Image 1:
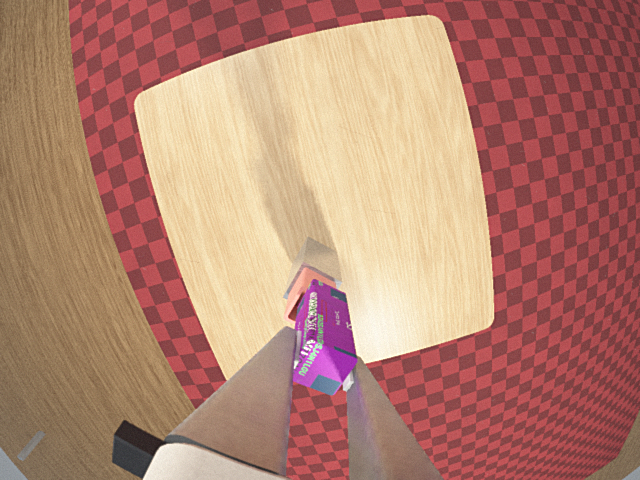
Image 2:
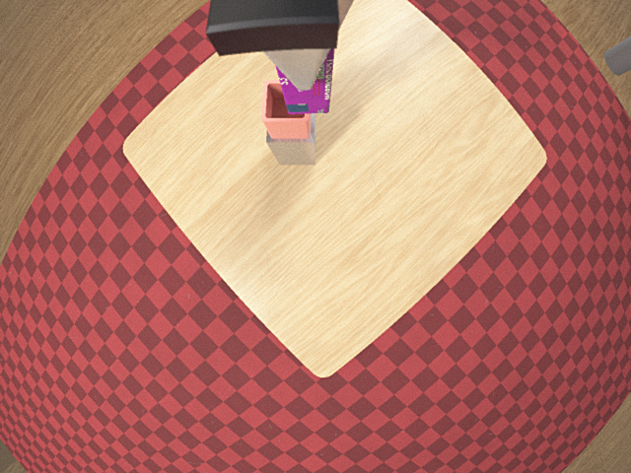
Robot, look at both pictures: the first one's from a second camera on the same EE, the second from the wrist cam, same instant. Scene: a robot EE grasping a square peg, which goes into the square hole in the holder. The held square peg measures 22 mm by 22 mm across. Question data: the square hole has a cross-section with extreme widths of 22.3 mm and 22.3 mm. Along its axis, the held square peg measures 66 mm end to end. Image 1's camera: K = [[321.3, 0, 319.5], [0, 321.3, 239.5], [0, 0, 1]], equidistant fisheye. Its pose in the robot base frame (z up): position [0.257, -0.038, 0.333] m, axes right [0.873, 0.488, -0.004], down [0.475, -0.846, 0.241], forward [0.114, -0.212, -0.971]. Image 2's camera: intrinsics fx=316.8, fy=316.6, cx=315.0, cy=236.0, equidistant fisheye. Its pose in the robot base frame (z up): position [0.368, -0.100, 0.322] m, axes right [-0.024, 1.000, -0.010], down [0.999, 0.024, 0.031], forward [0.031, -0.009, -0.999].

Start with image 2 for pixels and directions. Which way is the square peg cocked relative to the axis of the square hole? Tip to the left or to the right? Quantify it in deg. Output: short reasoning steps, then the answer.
Tip at [308, 95]
10 mm back along its center line: [307, 87]
If it were straight, that would be at [307, 87]
The difference has a component of 0.0 px to the left
At about 1.96 px/mm, that's 0.0 / 1.96 = 0.0 mm
Its rear end leans asin(0.0 / 10) = 0° that way
Answer: 0°
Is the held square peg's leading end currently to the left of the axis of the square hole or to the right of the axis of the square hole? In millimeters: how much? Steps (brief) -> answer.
Tip at [308, 95], square hole at [285, 100]
Gap along the axis ≈ 8.5 mm
Pushed straight in, it lands at [308, 100]
Its miss has a component of 22.6 px to the right
Scale that way ≈ 1.77 px/mm
Offset = 22.6 / 1.77 = 12.8 mm
Answer: Right, 12.8 mm
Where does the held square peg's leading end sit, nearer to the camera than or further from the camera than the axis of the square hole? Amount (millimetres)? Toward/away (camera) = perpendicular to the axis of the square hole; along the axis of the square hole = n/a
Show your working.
Image 2: tip at [308, 95], square hole at [285, 100]
Image 1: tip at [321, 301], square hole at [310, 311]
Let g be the gap along the axis, d the offset away from image 2's camera, and s the offset to the right in image 2
s ≈ 12.8 mm
In image 2 it looks -0.3 mm out along the axis: 0.4 g + 0.91 d - 0.08 s = -0.3
In image 1 it looks -6.6 mm out along the axis: 0.45 g - 0.22 d - 0.86 s = -6.6
Solving: g = 8.4 mm, d = -2.9 mm
Answer: Nearer, 2.9 mm
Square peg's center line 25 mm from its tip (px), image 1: [321, 321]
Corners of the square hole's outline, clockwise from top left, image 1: [303, 289], [335, 305], [317, 332], [286, 317]
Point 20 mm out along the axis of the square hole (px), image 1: [309, 327]
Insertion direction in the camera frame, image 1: [0.00, -0.24, 0.97]
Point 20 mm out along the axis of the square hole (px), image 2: [281, 85]
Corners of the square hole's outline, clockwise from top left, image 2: [267, 83], [305, 82], [304, 118], [265, 118]
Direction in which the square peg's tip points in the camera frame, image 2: [0.01, -0.03, 1.00]
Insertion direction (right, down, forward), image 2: [0.01, -0.03, 1.00]
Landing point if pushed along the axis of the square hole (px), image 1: [321, 295]
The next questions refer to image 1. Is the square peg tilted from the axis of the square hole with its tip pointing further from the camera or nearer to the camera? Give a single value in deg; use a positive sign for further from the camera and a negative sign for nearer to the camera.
0
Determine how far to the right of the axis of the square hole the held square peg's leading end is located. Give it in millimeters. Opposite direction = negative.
+6.4
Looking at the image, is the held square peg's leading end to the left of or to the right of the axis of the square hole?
Right
